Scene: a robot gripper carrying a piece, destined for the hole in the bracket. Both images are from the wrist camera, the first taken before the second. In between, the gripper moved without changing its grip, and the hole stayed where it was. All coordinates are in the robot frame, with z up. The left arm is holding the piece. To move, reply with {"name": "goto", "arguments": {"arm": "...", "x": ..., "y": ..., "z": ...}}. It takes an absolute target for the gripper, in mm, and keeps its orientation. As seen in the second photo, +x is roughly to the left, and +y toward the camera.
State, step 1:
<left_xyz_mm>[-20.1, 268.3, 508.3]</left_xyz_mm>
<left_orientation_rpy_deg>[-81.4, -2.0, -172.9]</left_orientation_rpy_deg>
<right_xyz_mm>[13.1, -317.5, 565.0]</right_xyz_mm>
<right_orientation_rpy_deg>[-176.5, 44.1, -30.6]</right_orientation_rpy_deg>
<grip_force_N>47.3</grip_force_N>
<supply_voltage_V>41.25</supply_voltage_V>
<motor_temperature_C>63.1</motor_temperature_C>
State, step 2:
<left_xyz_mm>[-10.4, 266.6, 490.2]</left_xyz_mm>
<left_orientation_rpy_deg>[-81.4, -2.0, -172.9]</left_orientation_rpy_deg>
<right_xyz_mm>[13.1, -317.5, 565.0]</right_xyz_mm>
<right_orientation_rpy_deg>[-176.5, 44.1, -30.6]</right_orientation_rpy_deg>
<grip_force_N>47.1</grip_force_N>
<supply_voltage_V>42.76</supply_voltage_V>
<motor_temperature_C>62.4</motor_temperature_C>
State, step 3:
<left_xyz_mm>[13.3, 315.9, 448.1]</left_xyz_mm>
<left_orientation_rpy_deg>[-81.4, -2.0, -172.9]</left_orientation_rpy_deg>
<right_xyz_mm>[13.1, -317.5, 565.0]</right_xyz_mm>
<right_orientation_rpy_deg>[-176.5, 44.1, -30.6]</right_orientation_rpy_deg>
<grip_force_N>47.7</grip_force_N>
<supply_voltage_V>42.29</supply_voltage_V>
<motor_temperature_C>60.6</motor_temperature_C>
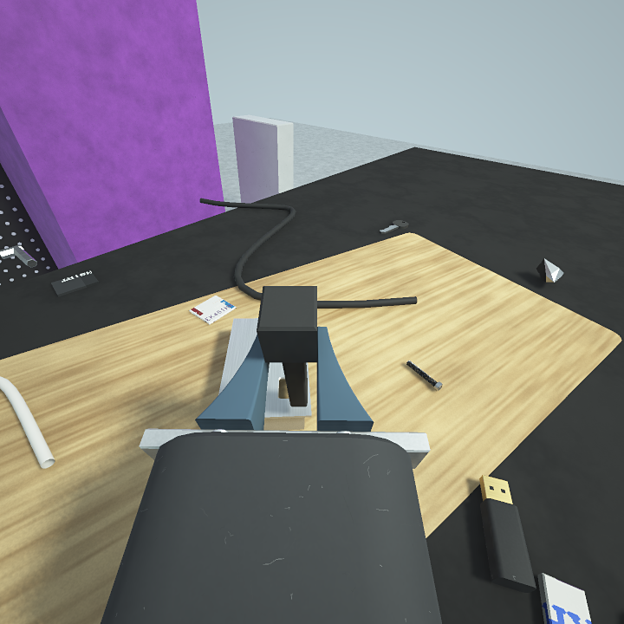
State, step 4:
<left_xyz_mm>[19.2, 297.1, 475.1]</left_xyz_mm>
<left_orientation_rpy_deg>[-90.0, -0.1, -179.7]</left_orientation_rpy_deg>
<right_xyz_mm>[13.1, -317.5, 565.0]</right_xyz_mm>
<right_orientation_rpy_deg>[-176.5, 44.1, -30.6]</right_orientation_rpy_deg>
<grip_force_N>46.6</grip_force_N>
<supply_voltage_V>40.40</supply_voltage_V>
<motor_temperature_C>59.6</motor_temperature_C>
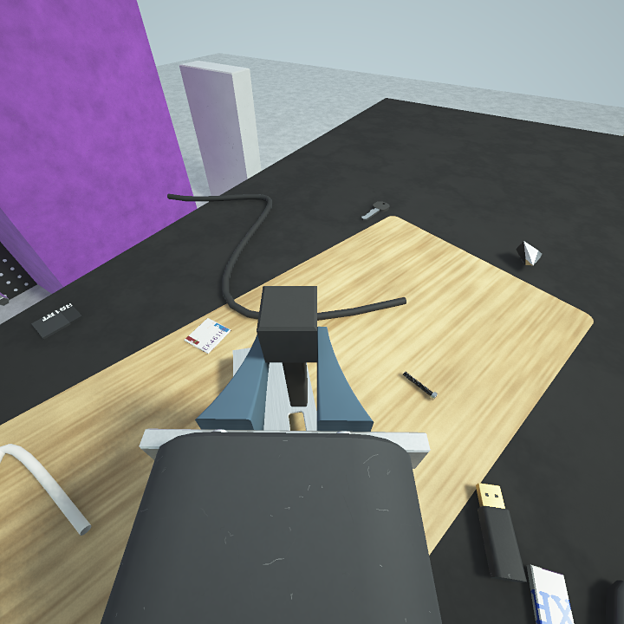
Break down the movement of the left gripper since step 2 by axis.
[29.6, 30.5, -15.1]
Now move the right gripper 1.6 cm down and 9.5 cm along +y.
{"name": "goto", "arguments": {"arm": "right", "x": 13.1, "y": -222.5, "z": 549.0}}
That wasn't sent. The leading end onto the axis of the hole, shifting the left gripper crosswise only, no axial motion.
{"name": "goto", "arguments": {"arm": "left", "x": 21.5, "y": 296.7, "z": 475.1}}
